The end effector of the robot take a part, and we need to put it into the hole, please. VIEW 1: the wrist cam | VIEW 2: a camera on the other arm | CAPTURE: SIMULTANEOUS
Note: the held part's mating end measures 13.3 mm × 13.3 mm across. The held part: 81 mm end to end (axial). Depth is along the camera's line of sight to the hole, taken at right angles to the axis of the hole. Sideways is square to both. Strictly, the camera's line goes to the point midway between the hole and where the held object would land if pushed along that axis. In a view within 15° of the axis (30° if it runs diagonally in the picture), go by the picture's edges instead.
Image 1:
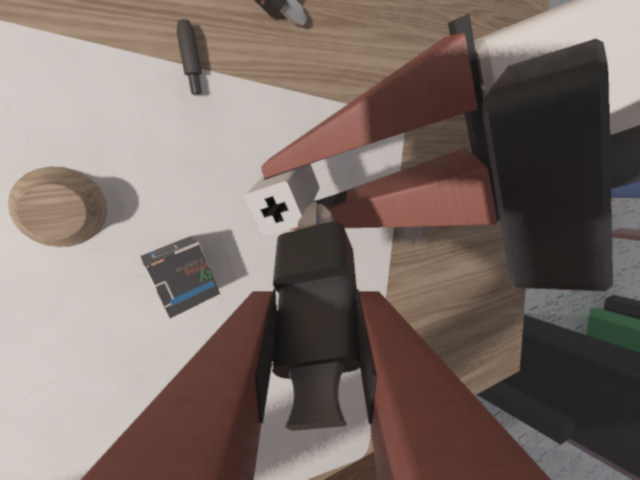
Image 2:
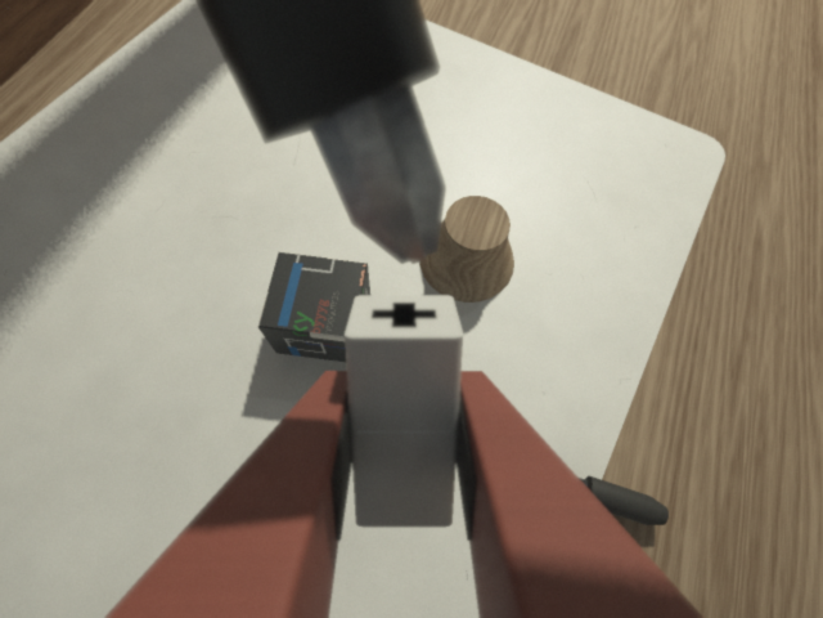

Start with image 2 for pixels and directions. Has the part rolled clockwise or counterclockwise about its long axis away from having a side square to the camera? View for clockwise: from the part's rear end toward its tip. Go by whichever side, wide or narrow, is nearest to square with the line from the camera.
Clockwise

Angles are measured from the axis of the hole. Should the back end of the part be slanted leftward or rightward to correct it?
It should be slanted rightward.

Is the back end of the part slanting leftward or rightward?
It slants leftward.

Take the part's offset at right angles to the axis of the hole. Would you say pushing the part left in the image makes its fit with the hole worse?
No

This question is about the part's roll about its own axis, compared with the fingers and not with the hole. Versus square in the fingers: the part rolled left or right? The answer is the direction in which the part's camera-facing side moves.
Right

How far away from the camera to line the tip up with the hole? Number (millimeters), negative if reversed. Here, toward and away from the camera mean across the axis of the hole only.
26.0

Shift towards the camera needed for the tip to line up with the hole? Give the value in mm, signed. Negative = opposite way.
-26.0
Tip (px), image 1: (315, 207)
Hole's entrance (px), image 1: (274, 209)
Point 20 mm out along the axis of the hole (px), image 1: (261, 228)
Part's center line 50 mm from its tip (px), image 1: (315, 316)
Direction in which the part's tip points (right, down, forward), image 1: [0.00, -0.75, 0.66]
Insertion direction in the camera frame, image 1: [0.17, -0.48, 0.86]
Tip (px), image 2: (419, 255)
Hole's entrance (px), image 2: (404, 314)
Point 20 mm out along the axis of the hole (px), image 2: (404, 220)
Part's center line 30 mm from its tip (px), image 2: (329, 25)
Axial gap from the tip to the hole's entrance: 20.1 mm
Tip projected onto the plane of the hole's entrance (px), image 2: (417, 377)
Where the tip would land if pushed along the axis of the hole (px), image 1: (323, 189)

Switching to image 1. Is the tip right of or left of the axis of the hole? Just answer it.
Right

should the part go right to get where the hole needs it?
no
